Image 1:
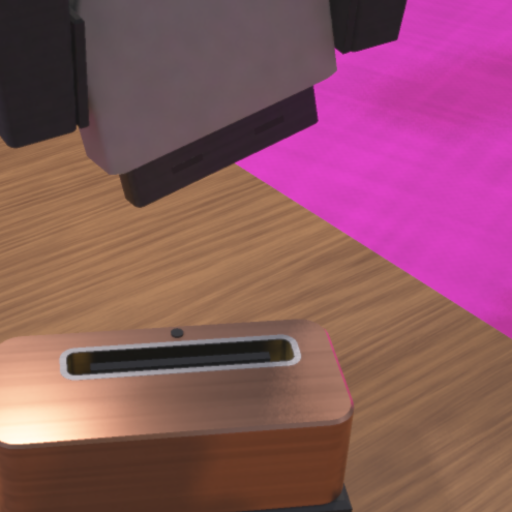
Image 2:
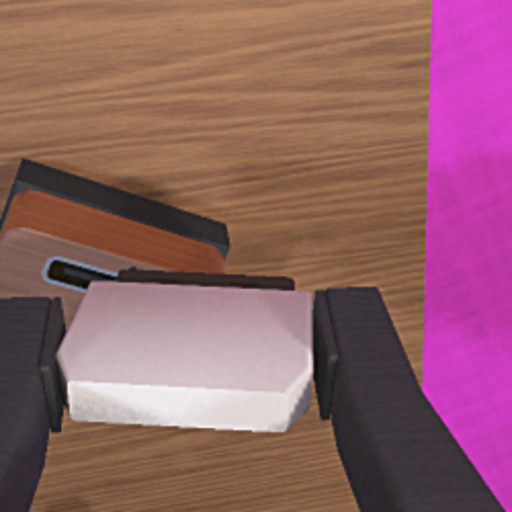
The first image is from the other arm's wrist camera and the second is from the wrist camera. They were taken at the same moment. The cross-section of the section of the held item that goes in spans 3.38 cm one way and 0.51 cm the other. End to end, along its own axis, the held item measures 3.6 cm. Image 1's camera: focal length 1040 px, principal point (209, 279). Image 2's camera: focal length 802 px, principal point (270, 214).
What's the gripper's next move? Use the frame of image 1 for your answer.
Tilt the held item's rear end 12 degrees right, pivoting on its leading end. Twist it 24 degrees clockwise, as seen from its rear end. Move the held item 6 mm left and 22 mm to the near side. Then push it straight in.
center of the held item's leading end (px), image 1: (224, 159)
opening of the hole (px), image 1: (181, 356)
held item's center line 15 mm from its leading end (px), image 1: (206, 71)
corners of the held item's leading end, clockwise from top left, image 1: (122, 197), (303, 111), (321, 122), (138, 210)
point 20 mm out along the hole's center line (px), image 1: (182, 245)
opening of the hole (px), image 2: (124, 289)
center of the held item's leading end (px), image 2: (206, 283)
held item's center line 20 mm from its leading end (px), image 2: (192, 345)
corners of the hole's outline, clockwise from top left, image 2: (52, 258), (200, 300), (190, 318), (44, 277)
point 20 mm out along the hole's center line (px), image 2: (123, 348)
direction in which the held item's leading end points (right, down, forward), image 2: [0.05, -0.44, 0.90]
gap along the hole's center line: 21 mm
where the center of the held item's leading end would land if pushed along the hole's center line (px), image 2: (199, 224)
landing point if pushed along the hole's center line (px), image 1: (220, 272)

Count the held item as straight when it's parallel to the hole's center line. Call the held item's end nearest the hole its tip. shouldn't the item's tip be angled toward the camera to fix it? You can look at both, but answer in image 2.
yes

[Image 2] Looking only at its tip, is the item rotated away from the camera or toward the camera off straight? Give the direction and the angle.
Away from the camera, 5°
